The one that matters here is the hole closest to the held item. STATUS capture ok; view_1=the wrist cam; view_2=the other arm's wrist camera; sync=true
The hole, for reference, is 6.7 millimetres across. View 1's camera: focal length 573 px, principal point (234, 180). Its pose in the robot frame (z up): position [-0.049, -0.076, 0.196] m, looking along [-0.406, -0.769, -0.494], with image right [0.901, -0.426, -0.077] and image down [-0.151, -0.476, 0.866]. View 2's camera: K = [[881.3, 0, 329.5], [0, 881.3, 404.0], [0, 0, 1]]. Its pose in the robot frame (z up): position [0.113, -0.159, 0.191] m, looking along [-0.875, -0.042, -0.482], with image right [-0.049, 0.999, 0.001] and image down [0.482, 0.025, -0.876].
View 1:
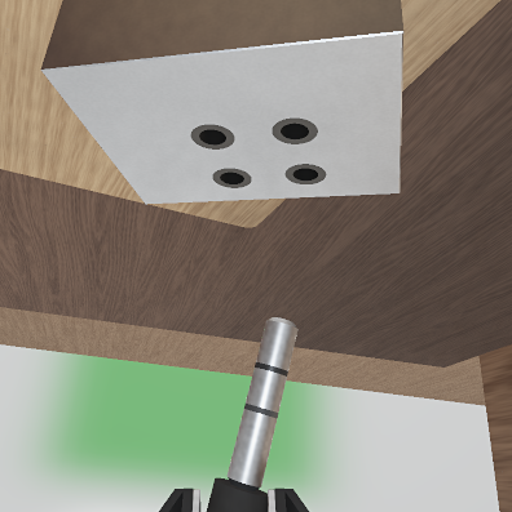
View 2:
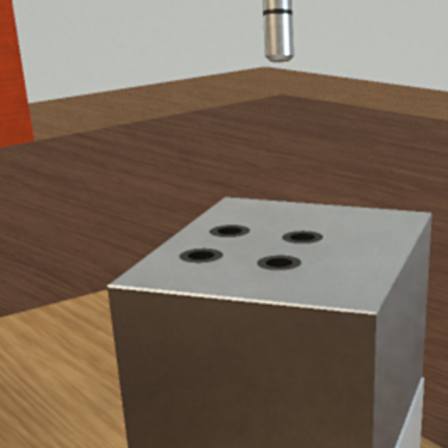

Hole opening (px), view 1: (294, 131)
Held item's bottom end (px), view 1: (283, 320)
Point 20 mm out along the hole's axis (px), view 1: (292, 206)
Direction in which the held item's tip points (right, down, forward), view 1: [0.27, -0.90, 0.35]
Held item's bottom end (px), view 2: (279, 61)
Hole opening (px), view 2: (279, 262)
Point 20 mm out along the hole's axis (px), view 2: (276, 179)
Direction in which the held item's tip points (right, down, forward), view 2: [0.03, 0.96, 0.26]
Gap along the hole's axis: 45.5 mm
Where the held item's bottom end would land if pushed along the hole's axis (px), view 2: (284, 261)
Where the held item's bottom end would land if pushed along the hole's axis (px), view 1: (289, 129)
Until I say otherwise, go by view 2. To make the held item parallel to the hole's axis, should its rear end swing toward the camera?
Yes
